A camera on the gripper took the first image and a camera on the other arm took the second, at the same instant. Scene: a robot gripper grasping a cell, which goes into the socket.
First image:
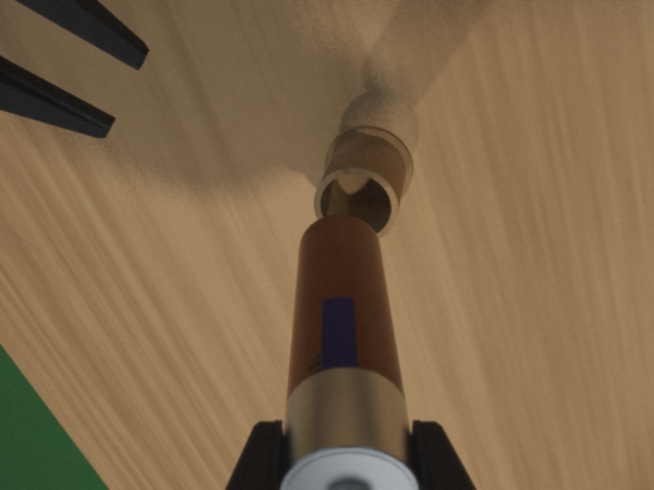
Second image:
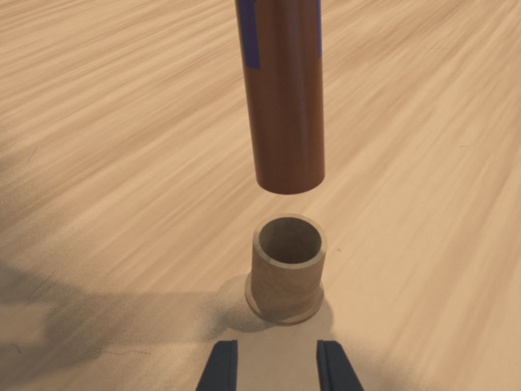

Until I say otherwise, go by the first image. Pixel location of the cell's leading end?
[339, 249]

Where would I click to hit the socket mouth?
[355, 207]

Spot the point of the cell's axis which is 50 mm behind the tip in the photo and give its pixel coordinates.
[345, 412]

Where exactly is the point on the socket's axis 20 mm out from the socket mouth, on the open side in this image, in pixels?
[342, 245]

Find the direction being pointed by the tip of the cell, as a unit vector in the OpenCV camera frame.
[0.00, -0.49, 0.87]

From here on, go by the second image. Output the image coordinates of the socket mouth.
[290, 239]

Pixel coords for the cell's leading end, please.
[290, 176]

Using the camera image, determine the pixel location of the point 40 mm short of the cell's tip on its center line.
[279, 21]

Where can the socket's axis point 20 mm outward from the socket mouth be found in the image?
[296, 190]

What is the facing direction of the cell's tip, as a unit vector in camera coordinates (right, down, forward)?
[0.10, 0.82, 0.56]

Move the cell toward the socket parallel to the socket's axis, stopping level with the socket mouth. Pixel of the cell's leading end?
[283, 241]

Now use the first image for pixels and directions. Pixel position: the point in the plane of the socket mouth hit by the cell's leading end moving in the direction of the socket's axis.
[357, 199]

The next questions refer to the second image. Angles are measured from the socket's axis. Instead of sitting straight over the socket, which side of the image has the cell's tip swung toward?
Right

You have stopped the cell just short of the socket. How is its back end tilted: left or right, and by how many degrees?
Left, 9°

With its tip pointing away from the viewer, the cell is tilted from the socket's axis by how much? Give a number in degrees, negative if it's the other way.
-7

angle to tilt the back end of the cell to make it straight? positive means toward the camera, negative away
+7°

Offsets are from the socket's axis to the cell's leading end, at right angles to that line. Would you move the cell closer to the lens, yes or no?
No

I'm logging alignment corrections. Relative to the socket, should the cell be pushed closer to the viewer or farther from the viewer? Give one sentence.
It should be pushed farther from the viewer.
